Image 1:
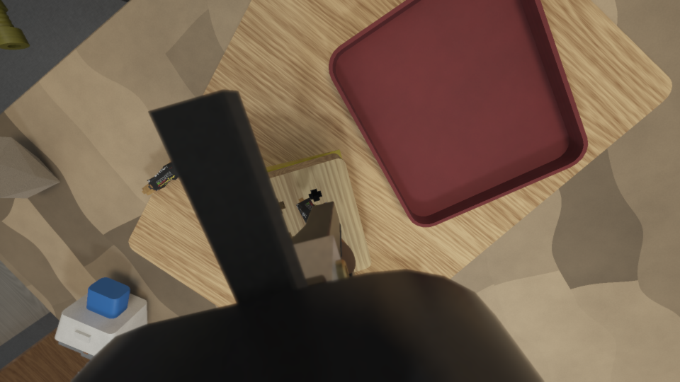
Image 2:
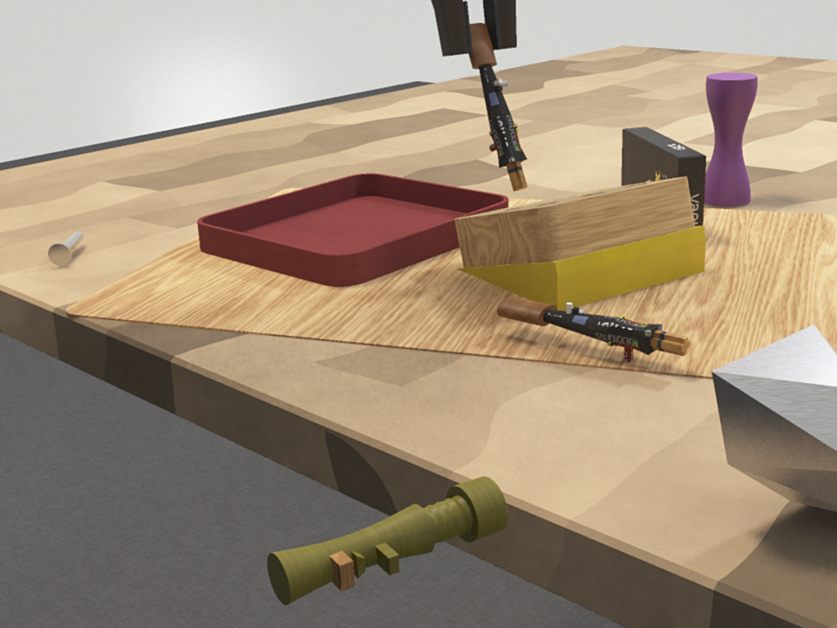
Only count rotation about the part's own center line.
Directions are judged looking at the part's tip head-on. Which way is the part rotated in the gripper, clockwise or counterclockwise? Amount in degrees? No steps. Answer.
Clockwise, 9°
